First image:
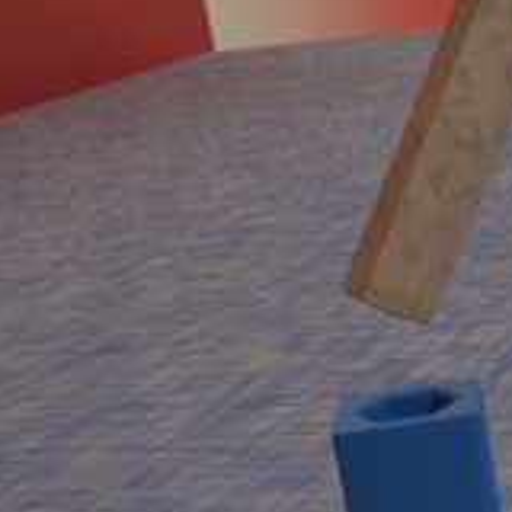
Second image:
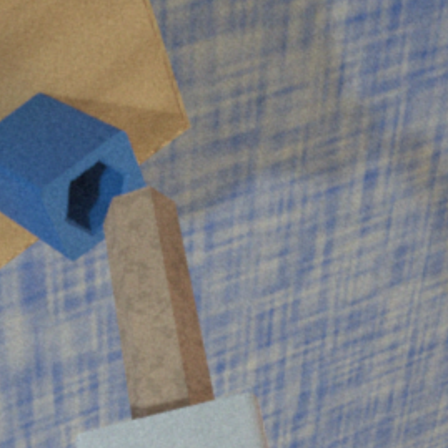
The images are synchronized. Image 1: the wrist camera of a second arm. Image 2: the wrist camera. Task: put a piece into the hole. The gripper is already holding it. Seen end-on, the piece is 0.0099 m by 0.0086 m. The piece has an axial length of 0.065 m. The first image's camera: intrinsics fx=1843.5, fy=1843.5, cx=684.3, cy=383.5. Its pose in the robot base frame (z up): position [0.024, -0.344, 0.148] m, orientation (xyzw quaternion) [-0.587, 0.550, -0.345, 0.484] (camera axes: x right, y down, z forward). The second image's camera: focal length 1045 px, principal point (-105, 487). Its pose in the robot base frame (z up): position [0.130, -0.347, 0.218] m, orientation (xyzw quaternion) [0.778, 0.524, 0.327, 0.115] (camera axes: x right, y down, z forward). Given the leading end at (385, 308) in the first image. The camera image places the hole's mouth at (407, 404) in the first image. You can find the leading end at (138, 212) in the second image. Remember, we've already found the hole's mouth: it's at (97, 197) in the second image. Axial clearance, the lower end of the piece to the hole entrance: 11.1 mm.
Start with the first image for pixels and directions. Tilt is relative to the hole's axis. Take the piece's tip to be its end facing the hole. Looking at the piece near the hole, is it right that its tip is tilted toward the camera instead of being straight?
Yes
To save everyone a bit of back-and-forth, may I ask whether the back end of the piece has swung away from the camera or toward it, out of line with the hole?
Away
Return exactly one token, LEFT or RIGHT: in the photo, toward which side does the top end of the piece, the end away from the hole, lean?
RIGHT
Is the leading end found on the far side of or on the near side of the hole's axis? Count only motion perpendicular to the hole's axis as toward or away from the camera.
near side
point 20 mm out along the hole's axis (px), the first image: (374, 221)
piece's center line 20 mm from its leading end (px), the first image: (457, 128)
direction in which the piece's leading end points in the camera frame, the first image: [-0.38, 0.92, 0.05]
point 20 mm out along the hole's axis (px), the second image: (179, 244)
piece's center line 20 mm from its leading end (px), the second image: (158, 324)
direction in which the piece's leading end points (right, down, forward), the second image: [0.00, -0.85, 0.53]
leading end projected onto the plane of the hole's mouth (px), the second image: (95, 187)
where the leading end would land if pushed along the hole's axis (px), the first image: (404, 409)
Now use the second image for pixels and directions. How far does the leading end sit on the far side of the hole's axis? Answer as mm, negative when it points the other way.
-1.3
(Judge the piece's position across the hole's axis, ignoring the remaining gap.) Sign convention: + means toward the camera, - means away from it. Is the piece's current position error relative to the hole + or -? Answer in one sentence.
The error is +.
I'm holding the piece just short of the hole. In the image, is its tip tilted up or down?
Up
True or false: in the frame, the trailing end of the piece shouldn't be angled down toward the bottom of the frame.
True
